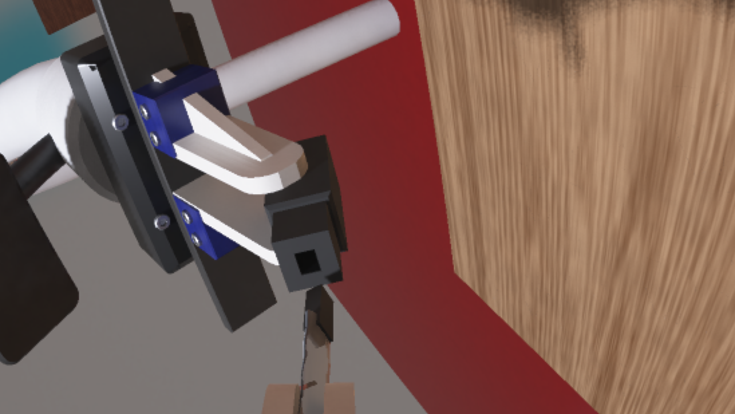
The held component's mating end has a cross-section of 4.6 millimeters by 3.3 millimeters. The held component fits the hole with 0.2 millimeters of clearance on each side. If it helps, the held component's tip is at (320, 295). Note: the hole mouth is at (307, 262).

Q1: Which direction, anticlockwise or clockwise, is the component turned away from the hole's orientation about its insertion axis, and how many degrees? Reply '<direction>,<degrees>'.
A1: anticlockwise,16

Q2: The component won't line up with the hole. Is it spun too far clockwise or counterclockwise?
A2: It's spun 16° too far counterclockwise.
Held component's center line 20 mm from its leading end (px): (316, 361)
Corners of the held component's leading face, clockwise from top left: (306, 290), (321, 283), (333, 301), (318, 308)

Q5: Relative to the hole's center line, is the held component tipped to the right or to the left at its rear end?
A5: Left

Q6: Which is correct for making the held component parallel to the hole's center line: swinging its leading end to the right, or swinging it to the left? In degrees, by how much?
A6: Left, 3°
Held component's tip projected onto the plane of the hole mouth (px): (319, 283)

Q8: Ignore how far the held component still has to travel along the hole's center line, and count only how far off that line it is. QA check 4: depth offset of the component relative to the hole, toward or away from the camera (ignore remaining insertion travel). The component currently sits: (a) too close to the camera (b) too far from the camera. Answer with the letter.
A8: b
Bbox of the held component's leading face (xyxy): [306, 283, 333, 308]
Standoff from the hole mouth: 3.7 mm

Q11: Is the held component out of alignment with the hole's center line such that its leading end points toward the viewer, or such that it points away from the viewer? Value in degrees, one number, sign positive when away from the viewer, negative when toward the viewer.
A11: 7

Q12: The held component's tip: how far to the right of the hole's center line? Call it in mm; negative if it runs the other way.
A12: 2.0

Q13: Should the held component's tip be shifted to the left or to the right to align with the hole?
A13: Left
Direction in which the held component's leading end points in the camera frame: [-0.02, -0.35, 0.94]

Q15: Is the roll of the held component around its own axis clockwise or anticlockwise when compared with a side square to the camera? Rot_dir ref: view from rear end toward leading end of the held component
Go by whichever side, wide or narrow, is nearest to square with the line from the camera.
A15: Anticlockwise
